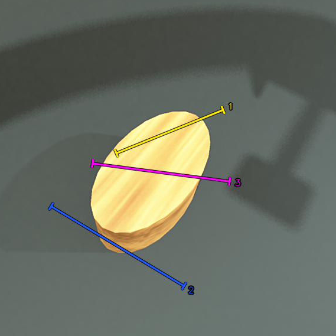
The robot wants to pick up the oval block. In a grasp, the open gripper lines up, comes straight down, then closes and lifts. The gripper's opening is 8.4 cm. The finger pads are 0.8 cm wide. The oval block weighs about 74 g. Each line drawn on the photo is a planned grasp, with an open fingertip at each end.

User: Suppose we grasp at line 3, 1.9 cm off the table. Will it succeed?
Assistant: Yes
